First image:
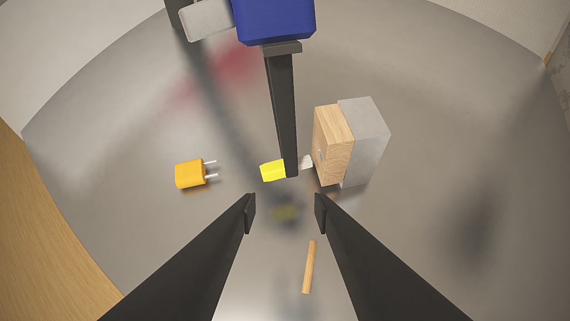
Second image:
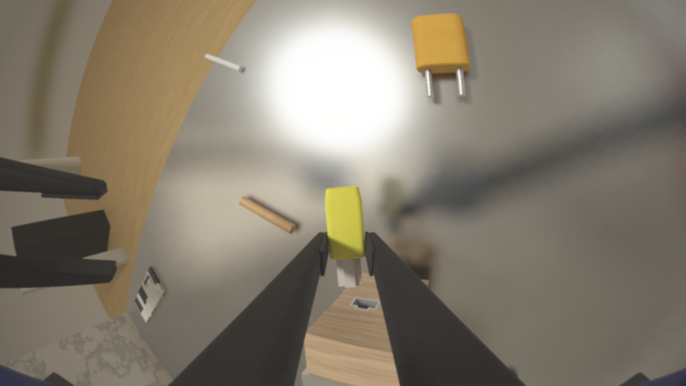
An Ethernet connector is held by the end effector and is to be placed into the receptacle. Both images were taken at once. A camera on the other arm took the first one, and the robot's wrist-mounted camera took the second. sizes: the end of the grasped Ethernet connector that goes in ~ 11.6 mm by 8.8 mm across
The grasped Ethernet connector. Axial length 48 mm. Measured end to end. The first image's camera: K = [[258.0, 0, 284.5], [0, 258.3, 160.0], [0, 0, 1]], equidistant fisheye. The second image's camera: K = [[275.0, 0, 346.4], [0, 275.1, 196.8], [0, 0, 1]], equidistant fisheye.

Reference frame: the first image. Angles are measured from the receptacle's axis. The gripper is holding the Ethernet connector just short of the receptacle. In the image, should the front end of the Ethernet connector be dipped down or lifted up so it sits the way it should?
down
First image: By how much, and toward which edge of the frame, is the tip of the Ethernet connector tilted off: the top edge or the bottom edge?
4° toward the top edge
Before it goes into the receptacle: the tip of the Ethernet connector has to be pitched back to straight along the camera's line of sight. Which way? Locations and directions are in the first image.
Toward the lens
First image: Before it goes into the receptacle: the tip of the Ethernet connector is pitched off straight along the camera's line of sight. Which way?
Away from the lens
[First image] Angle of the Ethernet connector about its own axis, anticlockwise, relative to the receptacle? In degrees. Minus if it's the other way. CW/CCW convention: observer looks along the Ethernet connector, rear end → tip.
21
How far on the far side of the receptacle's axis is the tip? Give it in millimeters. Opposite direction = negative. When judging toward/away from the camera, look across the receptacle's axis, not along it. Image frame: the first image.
-6
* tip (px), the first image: (310, 160)
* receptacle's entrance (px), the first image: (320, 153)
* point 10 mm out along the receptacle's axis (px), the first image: (310, 155)
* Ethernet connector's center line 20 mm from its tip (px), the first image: (290, 166)
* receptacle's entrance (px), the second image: (365, 303)
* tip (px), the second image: (350, 283)
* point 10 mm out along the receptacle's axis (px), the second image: (365, 286)
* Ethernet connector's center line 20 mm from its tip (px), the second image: (347, 245)
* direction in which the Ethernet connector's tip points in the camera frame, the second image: [0.08, 0.99, 0.10]
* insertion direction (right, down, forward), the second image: [0.00, 0.99, 0.13]
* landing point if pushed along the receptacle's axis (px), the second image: (350, 303)
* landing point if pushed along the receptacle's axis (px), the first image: (322, 158)
